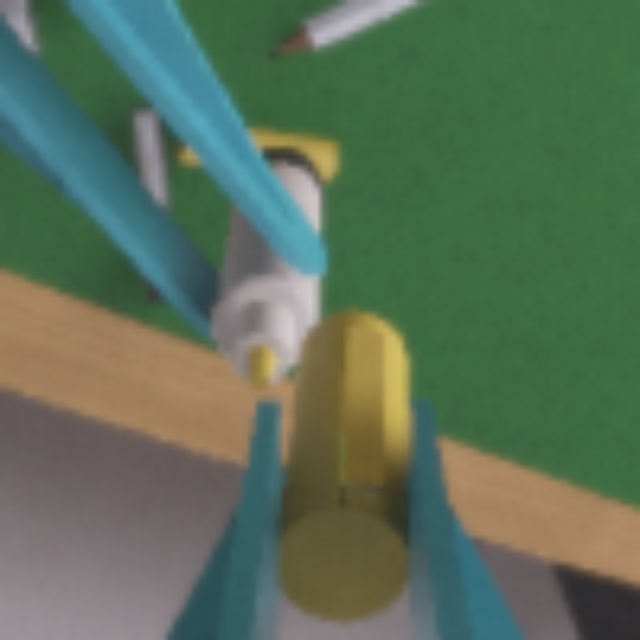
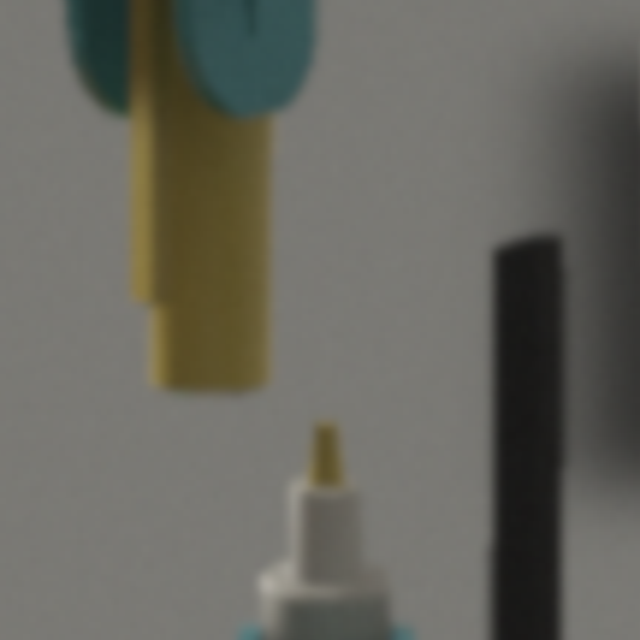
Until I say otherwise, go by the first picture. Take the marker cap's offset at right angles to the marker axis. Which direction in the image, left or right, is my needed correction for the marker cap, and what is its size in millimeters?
Left, 11.5 mm
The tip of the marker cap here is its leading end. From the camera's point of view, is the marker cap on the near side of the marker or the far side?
The near side.
